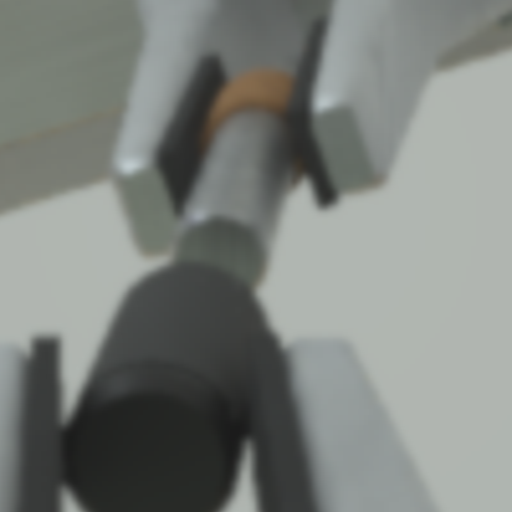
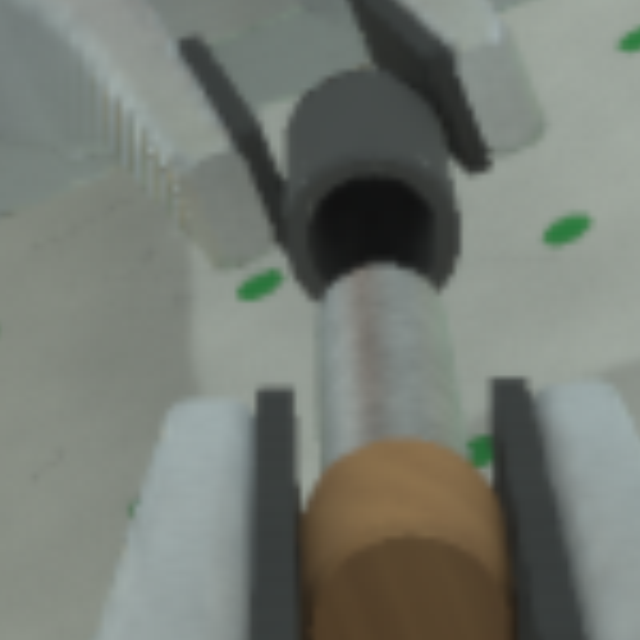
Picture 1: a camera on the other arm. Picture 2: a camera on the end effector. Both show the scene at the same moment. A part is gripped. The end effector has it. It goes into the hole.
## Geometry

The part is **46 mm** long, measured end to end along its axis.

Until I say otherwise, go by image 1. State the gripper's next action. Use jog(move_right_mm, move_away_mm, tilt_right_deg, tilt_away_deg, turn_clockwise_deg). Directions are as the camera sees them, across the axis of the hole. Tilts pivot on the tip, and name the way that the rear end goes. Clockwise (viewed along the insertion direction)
jog(0.0, 0.0, 0, 0, 0)

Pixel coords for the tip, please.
x=218, y=259

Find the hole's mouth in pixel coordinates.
x=191, y=337

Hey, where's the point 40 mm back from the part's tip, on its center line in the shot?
x=261, y=135

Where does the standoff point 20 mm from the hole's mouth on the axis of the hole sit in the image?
x=219, y=257

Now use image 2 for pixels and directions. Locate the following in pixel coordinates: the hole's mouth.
x=373, y=238

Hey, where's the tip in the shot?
x=381, y=328

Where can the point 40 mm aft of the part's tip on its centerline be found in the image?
x=405, y=578

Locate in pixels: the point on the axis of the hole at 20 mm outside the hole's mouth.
x=382, y=330

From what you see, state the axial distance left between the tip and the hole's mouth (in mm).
20 mm

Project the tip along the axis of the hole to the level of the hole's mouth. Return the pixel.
x=373, y=238

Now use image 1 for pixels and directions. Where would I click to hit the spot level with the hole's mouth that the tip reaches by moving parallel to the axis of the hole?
x=191, y=337

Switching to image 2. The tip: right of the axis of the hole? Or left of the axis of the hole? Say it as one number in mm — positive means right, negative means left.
0
